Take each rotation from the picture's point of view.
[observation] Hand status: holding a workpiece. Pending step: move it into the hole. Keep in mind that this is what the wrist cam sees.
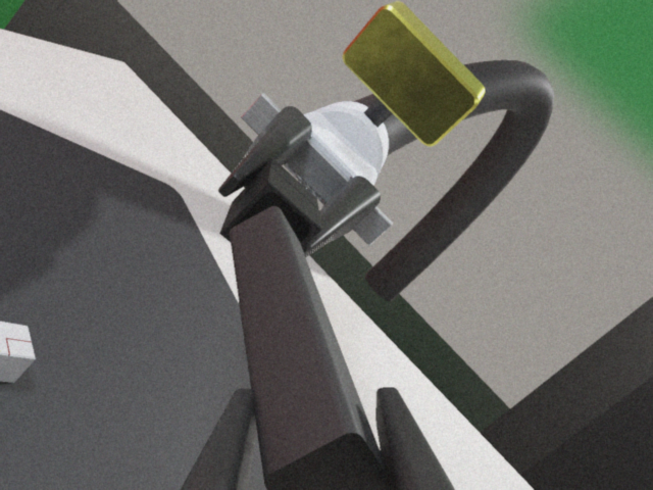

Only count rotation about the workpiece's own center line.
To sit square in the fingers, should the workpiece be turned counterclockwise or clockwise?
Clockwise
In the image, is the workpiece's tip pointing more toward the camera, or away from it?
Away
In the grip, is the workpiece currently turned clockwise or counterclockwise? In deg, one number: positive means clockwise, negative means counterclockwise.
-26
